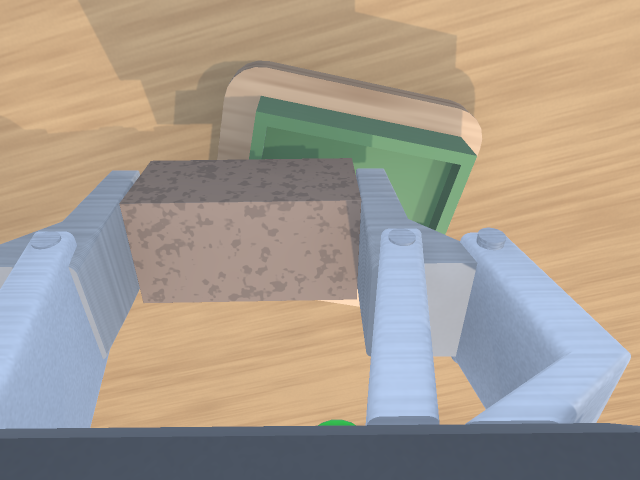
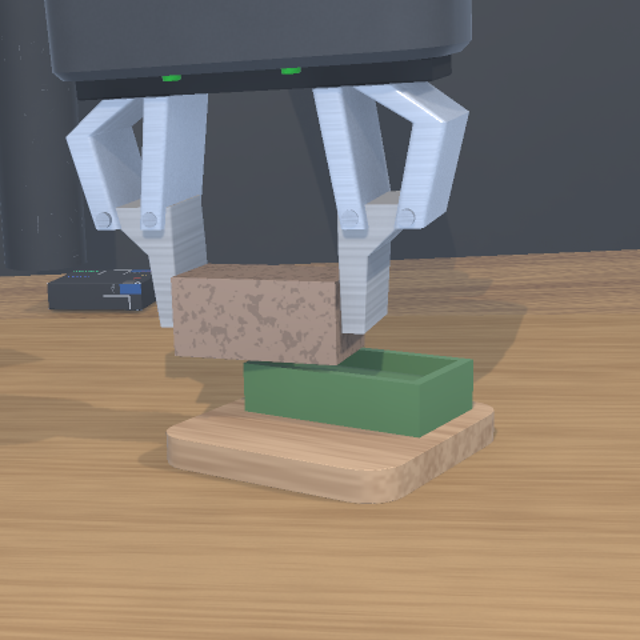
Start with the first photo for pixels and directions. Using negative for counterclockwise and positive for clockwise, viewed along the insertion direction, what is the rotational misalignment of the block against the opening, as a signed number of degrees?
-12°
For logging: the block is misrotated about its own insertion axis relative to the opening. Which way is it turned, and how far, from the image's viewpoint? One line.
counterclockwise 12 degrees
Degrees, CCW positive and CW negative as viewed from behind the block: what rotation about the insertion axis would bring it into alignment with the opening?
-12°
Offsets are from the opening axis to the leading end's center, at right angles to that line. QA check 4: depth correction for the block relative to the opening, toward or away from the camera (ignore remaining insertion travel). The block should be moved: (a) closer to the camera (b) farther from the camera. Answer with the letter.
a
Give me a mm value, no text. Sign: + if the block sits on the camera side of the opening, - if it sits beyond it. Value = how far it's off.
-2.7
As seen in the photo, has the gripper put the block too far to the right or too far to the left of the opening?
It has put it too far to the left.
